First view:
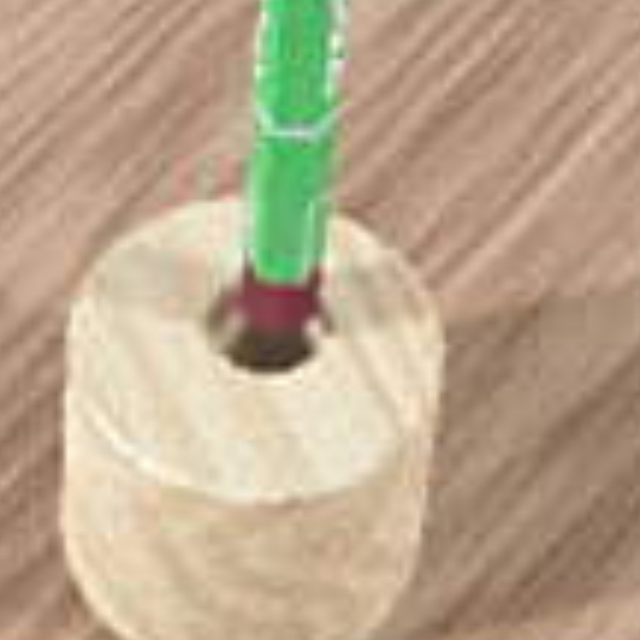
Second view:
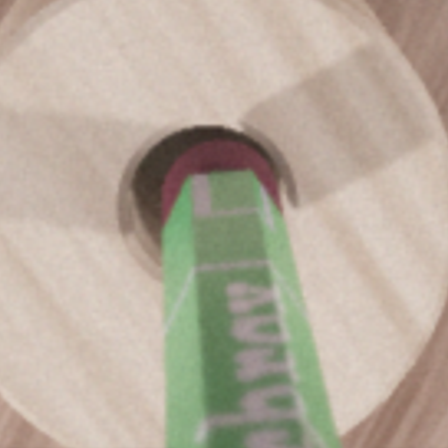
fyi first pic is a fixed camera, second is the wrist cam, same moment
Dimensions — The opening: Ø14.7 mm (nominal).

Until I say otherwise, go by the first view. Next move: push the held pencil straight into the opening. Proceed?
Yes. It's lined up and straight, so push it straight in.
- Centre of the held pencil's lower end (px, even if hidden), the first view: (279, 305)
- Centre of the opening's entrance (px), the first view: (267, 324)
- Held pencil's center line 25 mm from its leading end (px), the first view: (289, 186)
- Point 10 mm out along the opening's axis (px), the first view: (271, 278)
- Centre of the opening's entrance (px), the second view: (207, 207)
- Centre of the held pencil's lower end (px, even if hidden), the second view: (220, 196)
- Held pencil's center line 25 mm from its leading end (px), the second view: (229, 268)
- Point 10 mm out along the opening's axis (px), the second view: (210, 234)
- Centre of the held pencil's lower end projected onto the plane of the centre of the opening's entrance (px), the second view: (219, 190)
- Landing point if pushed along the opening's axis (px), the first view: (278, 317)
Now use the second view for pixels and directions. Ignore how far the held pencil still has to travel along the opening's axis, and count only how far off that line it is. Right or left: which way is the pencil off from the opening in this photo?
It's off to the right.
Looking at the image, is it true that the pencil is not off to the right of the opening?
No
